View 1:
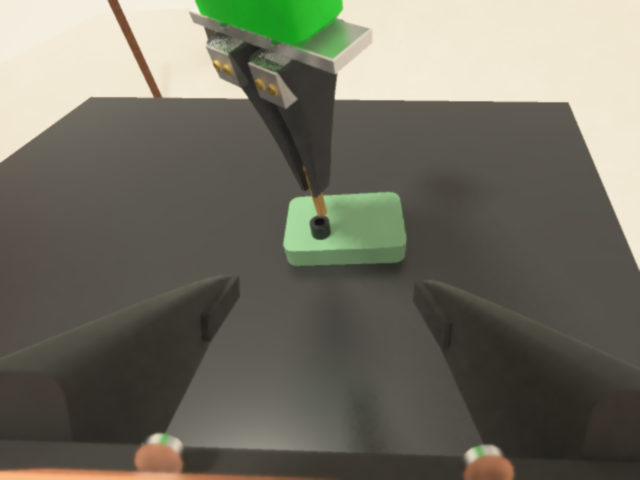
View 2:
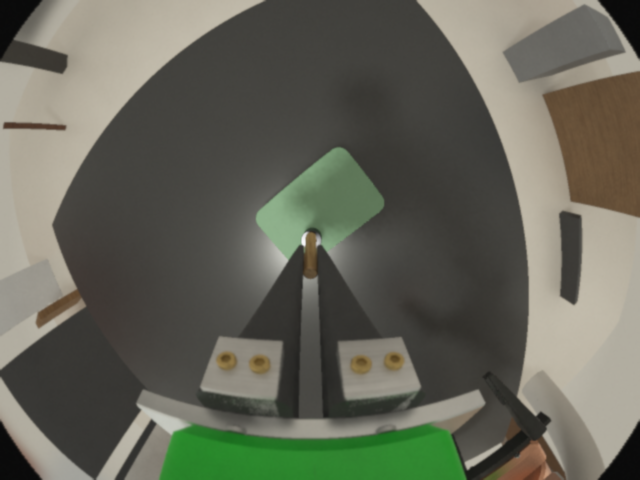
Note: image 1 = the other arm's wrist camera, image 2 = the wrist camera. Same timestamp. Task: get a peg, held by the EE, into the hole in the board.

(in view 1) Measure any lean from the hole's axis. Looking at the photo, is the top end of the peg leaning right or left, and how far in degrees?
Left, 4°

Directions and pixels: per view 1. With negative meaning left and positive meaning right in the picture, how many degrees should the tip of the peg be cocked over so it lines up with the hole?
-4°

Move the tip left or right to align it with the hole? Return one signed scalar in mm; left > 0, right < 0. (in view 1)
3

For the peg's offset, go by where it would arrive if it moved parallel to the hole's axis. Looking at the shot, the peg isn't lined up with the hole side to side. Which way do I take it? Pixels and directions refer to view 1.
Left

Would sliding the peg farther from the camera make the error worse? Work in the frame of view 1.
Yes

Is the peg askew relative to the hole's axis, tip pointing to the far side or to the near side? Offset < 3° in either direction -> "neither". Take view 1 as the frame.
far side

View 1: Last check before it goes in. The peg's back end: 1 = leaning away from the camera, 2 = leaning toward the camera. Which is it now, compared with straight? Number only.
2
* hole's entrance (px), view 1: (319, 221)
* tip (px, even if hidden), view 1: (322, 212)
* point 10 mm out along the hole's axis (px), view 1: (317, 212)
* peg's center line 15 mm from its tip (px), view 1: (318, 200)
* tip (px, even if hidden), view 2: (310, 237)
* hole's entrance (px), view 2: (311, 240)
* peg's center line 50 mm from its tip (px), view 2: (310, 272)
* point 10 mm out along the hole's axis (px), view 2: (310, 243)
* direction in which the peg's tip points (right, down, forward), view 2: [-0.03, -0.40, 0.92]
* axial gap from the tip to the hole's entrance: 6 mm
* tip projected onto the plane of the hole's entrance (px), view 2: (311, 235)
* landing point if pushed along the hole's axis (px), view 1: (322, 218)

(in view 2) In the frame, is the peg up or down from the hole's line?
It's up from the line in the frame.

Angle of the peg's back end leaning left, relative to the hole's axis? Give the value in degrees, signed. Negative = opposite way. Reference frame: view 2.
-4

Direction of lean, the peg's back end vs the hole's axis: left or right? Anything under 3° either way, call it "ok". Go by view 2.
right
